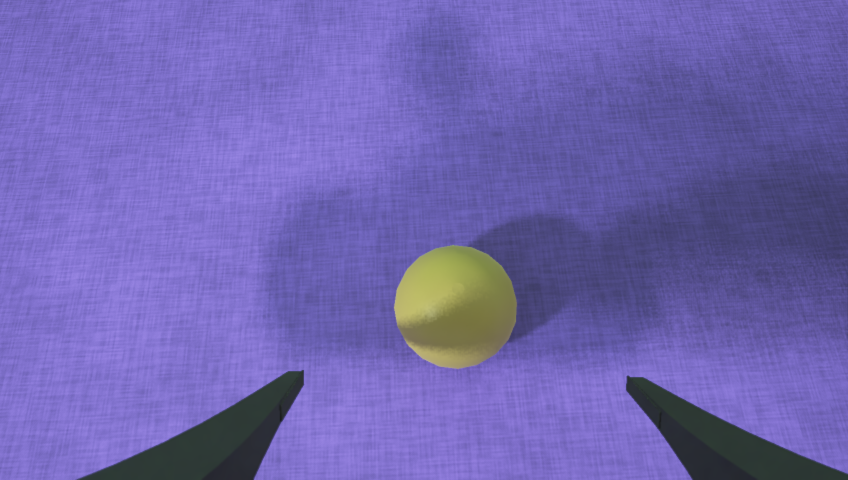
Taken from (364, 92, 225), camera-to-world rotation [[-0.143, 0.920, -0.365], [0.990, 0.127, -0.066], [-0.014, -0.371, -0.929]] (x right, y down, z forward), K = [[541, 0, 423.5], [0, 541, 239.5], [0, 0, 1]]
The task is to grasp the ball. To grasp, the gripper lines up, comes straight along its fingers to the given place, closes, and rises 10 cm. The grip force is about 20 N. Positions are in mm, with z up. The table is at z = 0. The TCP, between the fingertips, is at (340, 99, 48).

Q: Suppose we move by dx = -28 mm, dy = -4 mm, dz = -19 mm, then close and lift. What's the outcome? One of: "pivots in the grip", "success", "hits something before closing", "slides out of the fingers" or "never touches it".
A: success

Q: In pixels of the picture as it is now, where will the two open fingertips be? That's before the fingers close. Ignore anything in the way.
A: (321, 307) and (599, 311)

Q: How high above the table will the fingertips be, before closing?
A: 29 mm

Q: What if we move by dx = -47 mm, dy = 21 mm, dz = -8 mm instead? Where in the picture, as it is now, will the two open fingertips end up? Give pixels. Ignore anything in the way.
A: (394, 257) and (678, 261)

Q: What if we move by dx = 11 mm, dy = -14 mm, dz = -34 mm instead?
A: (281, 413) and (556, 419)

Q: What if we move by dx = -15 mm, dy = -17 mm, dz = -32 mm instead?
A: (289, 342) and (555, 346)

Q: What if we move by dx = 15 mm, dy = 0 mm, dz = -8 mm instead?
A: (299, 426) and (617, 432)

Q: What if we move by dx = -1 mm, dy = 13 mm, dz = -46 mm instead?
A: (361, 394) and (620, 399)

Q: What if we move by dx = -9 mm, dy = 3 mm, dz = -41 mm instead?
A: (338, 369) and (598, 373)

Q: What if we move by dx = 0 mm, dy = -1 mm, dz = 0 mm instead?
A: (302, 376) and (624, 382)
